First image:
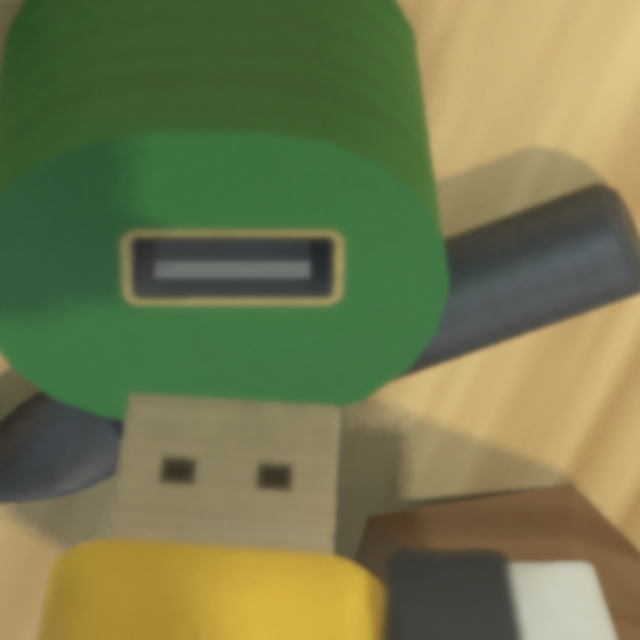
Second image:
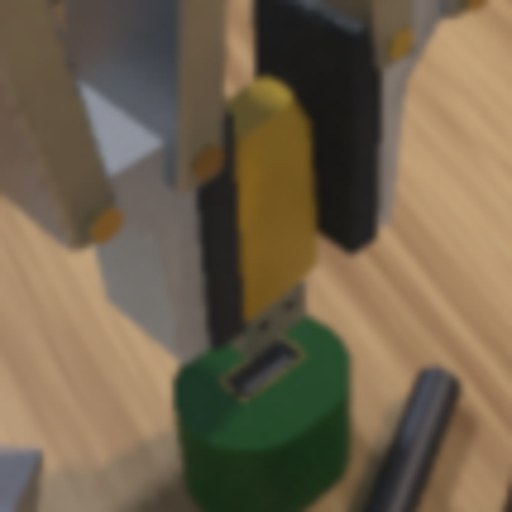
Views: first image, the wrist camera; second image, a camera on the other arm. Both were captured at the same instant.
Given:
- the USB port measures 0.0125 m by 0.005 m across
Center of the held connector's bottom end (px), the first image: [234, 423]
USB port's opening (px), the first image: [232, 267]
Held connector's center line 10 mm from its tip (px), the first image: [220, 564]
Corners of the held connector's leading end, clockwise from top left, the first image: [129, 389], [339, 403], [337, 457], [131, 443]
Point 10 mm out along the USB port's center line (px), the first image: [233, 384]
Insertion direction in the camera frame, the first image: [0.02, -0.54, 0.84]
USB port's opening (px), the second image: [262, 367]
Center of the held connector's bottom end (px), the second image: [269, 329]
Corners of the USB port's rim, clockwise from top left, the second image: [222, 381], [280, 337], [302, 354], [244, 399]
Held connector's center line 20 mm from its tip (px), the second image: [259, 245]
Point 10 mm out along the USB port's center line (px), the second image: [260, 326]
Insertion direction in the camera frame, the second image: [0.02, 0.70, 0.71]
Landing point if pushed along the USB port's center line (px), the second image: [272, 375]
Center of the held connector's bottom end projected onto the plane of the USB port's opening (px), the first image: [232, 293]
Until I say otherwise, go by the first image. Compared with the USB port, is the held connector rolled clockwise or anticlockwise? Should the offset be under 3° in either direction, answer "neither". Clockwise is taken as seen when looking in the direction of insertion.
neither
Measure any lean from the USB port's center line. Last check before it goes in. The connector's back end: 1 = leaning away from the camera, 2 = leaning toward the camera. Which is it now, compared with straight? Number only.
1
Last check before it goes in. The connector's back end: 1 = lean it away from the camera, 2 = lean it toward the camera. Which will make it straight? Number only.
2
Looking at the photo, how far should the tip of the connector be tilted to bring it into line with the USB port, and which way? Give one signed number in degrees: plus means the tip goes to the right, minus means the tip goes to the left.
-5°
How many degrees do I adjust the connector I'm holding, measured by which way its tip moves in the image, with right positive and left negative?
-5°
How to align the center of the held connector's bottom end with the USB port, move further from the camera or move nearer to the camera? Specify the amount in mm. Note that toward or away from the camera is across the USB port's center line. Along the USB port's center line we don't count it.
Nearer, 2.1 mm
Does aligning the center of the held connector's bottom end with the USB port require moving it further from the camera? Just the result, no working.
No
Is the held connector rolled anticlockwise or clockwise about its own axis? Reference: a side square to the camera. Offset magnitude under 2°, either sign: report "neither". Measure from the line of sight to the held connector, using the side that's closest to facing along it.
Anticlockwise
